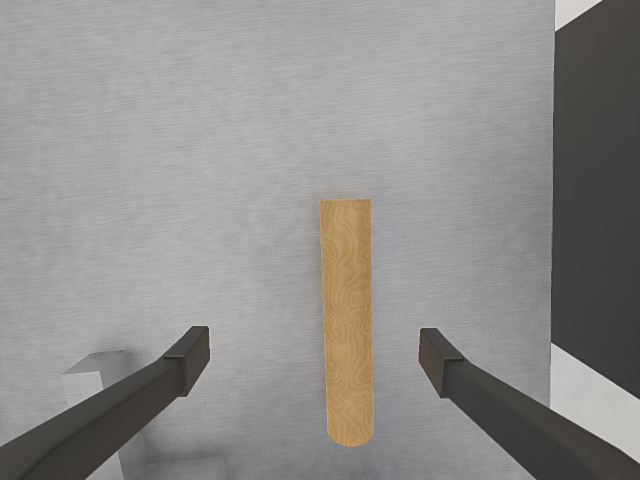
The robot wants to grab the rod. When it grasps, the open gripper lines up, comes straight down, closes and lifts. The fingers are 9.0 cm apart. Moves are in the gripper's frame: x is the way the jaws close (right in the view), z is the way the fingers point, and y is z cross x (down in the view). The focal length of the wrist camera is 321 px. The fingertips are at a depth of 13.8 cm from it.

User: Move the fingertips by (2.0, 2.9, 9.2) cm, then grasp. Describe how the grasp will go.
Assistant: It's held firmly, and lifts cleanly.

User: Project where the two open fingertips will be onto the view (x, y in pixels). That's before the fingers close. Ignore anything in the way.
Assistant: (280, 321) and (403, 322)

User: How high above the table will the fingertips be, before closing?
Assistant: 0.8 cm

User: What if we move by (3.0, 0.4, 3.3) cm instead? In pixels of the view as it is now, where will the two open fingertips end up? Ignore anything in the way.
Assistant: (287, 321) and (455, 322)

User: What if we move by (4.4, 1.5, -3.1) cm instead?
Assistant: (312, 427) and (573, 429)
